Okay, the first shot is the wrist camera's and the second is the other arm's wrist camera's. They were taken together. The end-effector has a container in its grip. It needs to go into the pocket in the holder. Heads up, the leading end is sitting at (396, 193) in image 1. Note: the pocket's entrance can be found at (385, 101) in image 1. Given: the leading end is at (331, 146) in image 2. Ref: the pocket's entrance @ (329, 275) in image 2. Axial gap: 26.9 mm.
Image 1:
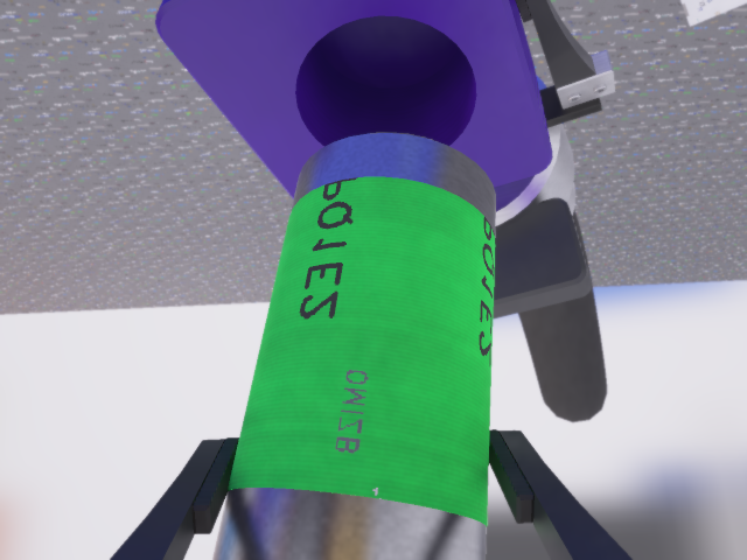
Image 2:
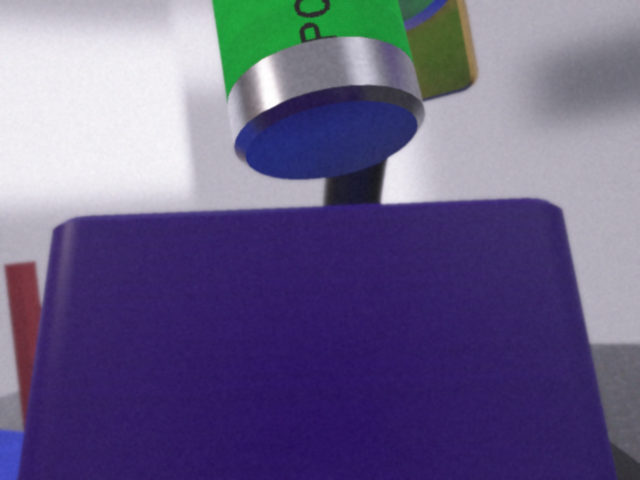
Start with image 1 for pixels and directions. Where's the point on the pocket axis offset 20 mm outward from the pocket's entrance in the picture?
(383, 161)
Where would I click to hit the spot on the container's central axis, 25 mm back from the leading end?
(382, 302)
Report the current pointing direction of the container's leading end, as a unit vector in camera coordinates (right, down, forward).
[0.12, -0.88, 0.46]
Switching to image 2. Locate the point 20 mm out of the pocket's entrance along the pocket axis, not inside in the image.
(325, 183)
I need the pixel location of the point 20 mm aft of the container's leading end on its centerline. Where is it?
(315, 62)
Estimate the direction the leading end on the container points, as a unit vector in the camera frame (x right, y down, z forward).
[0.18, 0.96, -0.23]
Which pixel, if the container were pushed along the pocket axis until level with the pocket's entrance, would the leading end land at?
(337, 271)
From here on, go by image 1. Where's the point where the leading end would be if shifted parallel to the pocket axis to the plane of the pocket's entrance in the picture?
(397, 109)
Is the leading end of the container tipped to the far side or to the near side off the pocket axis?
near side
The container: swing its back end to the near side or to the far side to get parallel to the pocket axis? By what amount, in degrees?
8° to the near side
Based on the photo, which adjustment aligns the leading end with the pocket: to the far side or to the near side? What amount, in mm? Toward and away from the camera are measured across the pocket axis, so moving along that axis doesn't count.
2.2 mm to the near side
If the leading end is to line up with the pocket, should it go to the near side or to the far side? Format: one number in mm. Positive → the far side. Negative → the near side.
-2.2
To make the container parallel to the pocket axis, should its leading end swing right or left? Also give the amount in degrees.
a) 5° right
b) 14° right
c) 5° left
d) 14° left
c
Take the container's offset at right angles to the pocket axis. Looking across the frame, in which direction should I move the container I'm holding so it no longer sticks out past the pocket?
To the left.
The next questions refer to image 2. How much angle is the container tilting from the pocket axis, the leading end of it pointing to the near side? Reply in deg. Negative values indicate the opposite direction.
-5
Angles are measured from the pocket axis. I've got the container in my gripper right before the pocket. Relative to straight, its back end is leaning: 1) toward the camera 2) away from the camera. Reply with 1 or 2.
1
